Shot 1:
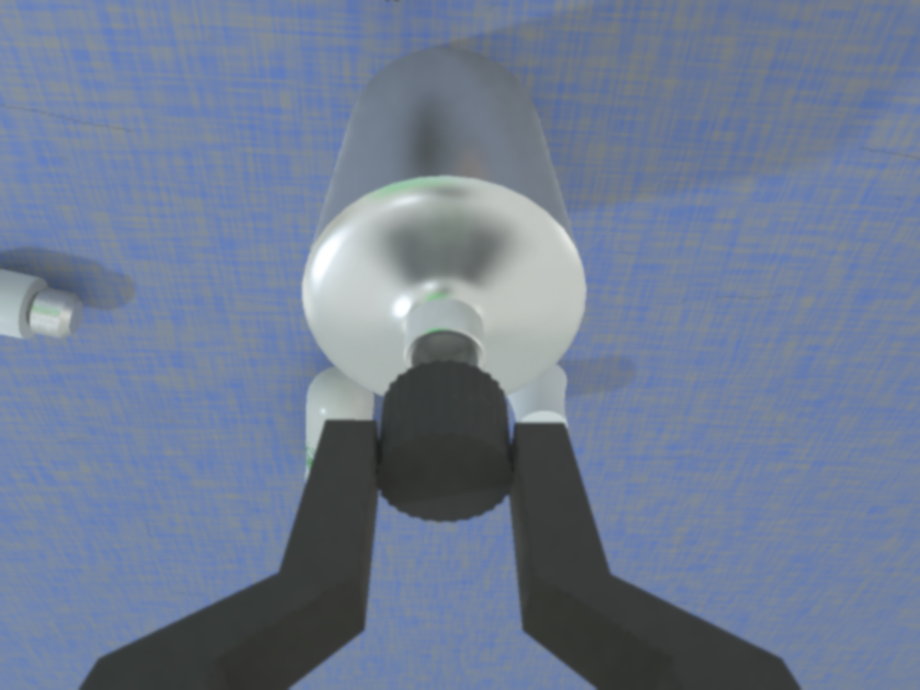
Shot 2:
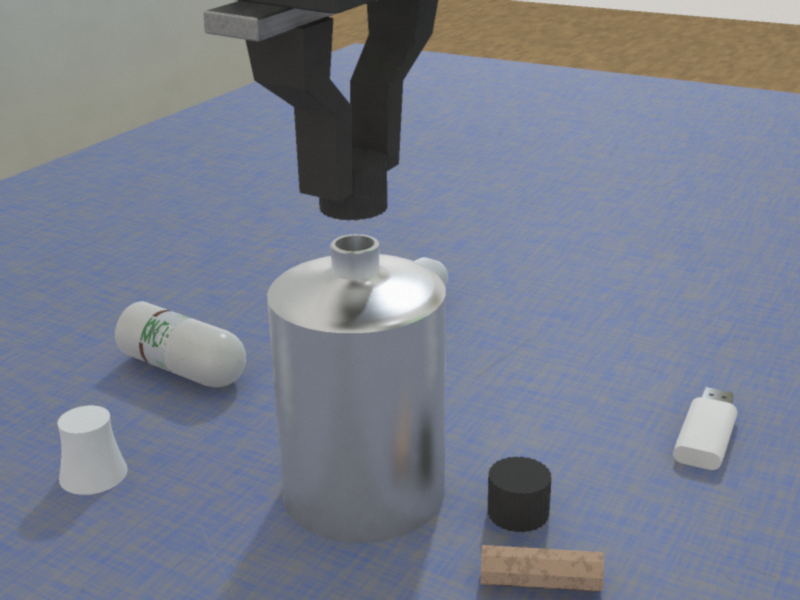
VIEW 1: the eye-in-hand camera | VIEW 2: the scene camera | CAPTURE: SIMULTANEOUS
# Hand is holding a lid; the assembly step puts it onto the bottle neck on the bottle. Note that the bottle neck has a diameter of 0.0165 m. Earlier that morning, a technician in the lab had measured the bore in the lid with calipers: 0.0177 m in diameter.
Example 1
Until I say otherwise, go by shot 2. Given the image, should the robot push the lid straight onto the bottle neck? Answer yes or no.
Yes. It's lined up and straight, so guide it straight on.
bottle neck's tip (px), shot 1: (444, 361)
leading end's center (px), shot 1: (444, 406)
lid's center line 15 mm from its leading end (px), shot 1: (445, 470)
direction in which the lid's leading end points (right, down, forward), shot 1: [-0.02, -0.63, 0.77]
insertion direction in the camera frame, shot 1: [-0.02, -0.63, 0.77]
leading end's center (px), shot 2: (353, 207)
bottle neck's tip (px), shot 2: (354, 243)
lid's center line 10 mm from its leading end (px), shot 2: (352, 179)
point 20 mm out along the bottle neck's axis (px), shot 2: (352, 187)
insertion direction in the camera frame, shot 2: [0.02, 0.90, 0.44]
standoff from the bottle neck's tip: 13.0 mm
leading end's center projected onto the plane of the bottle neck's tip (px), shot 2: (354, 243)
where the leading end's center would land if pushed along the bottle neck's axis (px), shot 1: (444, 360)
